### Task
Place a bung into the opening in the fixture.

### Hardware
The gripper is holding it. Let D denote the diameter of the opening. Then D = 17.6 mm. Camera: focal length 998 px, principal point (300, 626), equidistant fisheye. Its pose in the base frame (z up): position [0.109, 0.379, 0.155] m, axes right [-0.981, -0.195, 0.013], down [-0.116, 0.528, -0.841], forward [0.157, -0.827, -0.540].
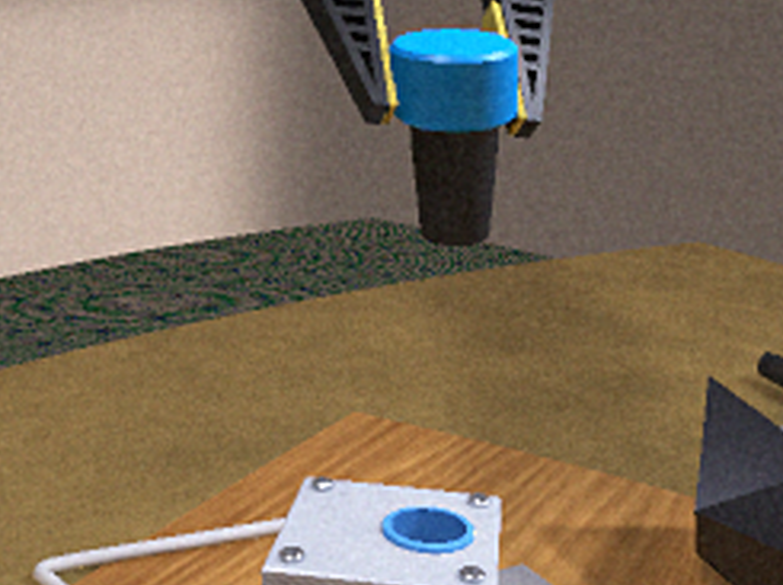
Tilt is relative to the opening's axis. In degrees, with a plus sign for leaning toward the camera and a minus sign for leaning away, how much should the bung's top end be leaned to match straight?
-15°

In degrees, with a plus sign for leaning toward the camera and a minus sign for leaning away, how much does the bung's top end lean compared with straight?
+15°

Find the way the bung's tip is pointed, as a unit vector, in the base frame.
[-0.04, -0.26, -0.96]

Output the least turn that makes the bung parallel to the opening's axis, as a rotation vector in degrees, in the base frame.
[15, -3, 0]

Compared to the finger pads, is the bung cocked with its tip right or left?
right

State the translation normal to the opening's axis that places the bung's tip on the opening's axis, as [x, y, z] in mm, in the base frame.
[1.0, 1.1, 0.0]

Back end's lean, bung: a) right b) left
b

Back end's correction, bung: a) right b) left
a

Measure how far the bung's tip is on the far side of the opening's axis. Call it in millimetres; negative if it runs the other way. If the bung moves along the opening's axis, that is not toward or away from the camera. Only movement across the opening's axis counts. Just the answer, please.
1

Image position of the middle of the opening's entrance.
(428, 525)

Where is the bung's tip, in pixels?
(454, 232)

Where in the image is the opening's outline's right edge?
(467, 529)

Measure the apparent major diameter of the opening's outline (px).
76

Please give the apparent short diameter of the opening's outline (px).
34

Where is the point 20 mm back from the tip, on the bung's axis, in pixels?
(454, 141)

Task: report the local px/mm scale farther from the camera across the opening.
1.9

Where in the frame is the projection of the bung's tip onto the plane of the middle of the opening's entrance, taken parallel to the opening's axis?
(433, 524)
